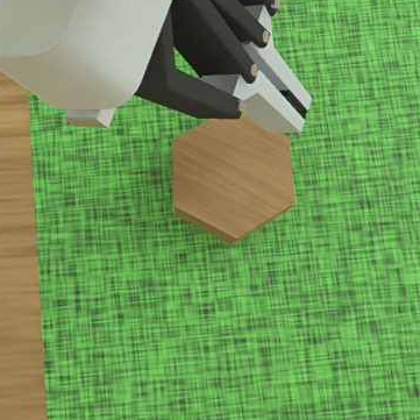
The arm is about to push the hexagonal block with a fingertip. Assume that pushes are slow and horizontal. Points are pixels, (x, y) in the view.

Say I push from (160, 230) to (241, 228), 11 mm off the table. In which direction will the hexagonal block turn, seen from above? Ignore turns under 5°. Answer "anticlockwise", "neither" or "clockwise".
anticlockwise
